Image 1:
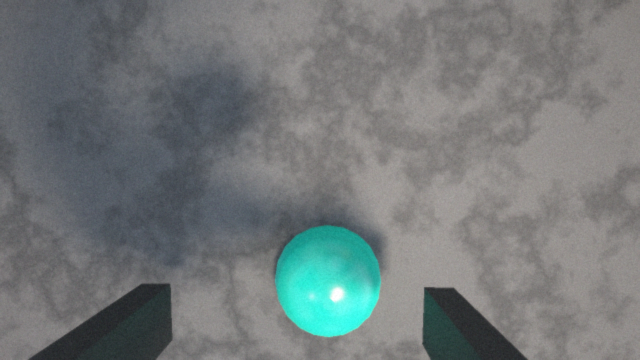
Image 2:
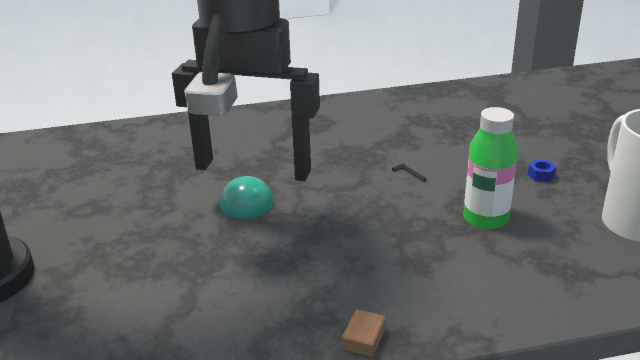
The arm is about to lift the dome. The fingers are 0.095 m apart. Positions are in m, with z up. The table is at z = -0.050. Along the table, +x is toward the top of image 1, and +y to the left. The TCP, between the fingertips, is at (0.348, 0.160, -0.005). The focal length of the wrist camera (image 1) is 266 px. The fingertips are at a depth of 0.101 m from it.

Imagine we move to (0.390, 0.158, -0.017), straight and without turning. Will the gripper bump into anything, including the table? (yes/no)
no
